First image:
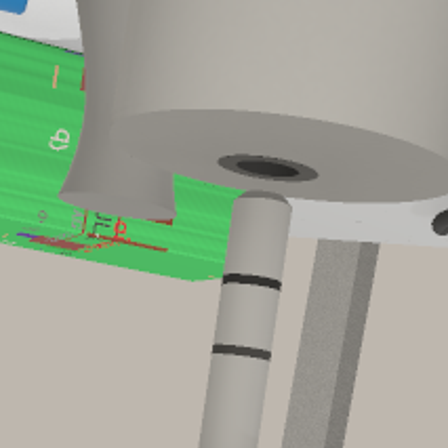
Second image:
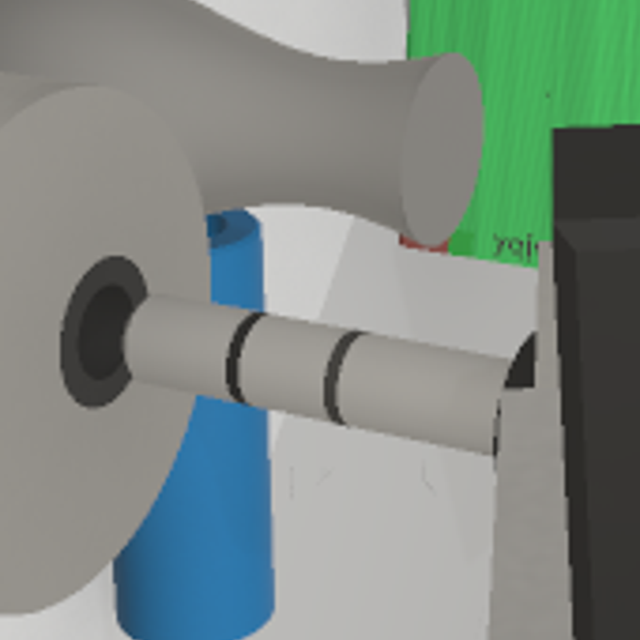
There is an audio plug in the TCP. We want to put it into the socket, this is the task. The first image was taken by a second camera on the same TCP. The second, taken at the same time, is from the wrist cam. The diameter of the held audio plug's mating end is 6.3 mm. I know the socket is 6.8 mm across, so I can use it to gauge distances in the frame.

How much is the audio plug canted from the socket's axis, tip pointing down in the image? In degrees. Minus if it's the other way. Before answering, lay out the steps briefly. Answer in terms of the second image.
Tip at [141, 336]
20 mm back along its center line: [394, 386]
If it were straight, that would be at [400, 385]
The difference has a component of 1.9 px down in the image
At about 15.24 px/mm, that's 1.9 / 15.24 = 0.1 mm
Its back end leans asin(0.1 / 20) = 0° that way
So: 0
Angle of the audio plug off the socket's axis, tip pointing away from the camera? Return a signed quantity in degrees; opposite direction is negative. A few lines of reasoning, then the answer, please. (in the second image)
If it were straight, the audio plug would be seen about 59° from end-on
It's seen about 56° from end-on
Its back end leans 59 - 56 = 3° closer to the camera, so its tip points farther from the camera
So: 3
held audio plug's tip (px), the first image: [264, 195]
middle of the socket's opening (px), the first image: [267, 168]
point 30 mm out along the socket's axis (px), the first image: [220, 445]
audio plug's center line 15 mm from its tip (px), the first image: [244, 335]
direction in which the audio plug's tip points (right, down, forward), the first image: [0.14, -0.99, -0.05]
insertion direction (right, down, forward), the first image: [0.16, -0.98, -0.09]
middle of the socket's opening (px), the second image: [105, 331]
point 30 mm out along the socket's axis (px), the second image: [499, 407]
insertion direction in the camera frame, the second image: [-0.93, -0.15, 0.34]
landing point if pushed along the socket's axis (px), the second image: [106, 329]
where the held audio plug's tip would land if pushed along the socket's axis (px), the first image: [268, 169]
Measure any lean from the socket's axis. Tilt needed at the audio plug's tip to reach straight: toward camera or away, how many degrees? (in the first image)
Toward, 2°
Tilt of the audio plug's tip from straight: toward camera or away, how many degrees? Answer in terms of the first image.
Away, 2°
